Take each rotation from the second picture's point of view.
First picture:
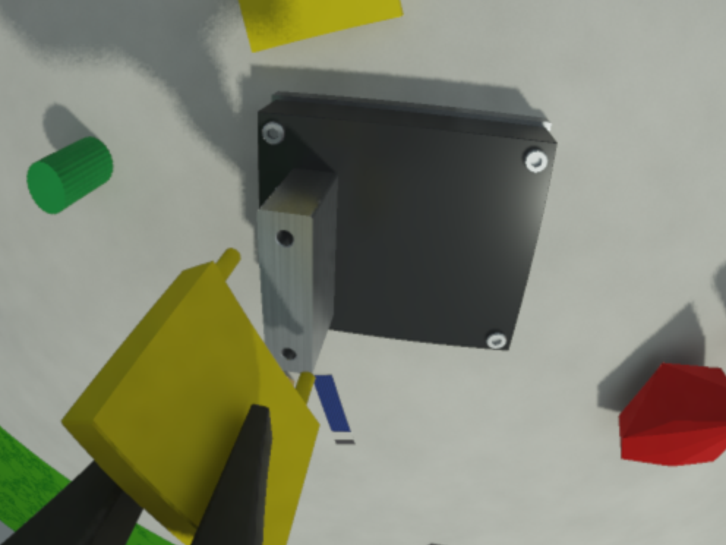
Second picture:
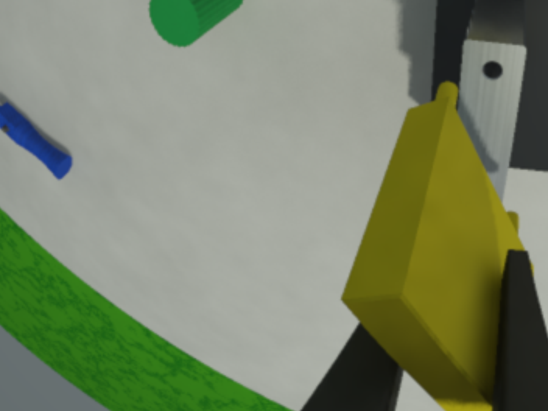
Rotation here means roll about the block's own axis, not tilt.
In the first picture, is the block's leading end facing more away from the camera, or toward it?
Away
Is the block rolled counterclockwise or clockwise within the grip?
Counterclockwise
